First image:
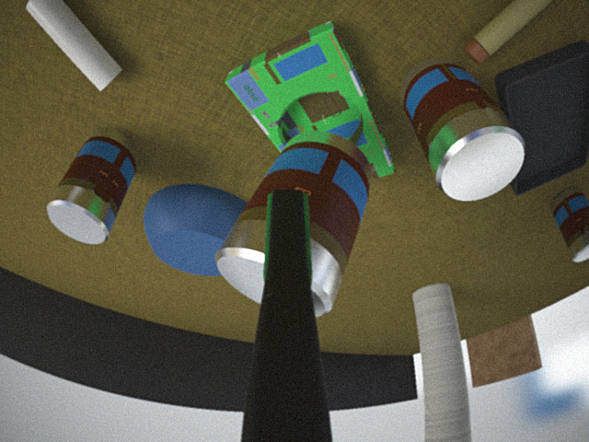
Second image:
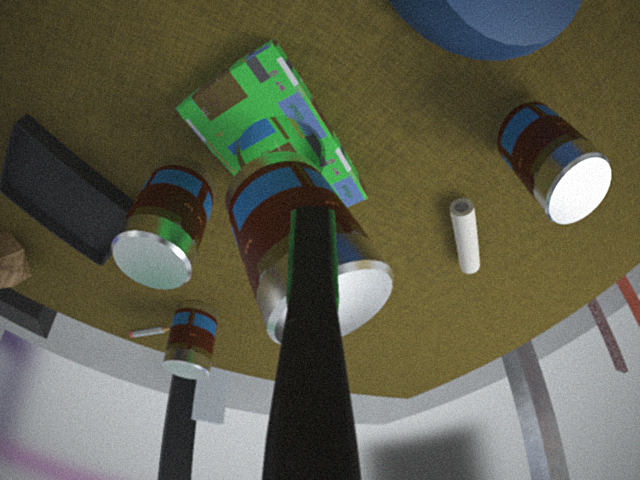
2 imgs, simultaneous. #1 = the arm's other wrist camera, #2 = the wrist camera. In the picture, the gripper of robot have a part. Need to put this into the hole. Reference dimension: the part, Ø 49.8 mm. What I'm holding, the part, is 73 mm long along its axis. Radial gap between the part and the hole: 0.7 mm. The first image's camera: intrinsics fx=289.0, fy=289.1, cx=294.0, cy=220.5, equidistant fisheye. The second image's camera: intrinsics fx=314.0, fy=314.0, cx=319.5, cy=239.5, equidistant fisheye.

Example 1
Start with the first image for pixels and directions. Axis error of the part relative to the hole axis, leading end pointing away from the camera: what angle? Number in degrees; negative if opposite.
5

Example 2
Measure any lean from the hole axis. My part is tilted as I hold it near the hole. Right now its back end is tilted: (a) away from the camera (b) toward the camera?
b

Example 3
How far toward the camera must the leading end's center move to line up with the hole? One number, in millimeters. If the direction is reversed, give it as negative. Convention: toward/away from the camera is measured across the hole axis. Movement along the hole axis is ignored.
0

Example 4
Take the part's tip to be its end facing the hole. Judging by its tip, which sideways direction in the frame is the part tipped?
Right

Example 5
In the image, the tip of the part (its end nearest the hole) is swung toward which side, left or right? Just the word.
right
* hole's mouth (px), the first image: [322, 129]
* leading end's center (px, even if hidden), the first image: [327, 168]
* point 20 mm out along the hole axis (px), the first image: [325, 150]
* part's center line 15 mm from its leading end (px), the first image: [318, 187]
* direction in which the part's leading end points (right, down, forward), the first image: [0.37, -0.75, 0.55]
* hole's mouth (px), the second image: [278, 157]
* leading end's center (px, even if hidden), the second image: [273, 193]
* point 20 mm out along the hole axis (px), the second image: [276, 176]
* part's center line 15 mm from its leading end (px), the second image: [283, 211]
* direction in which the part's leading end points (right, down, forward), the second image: [-0.39, -0.67, 0.63]
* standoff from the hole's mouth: 35 mm
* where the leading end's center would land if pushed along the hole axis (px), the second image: [278, 157]
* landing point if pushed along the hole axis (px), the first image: [323, 129]
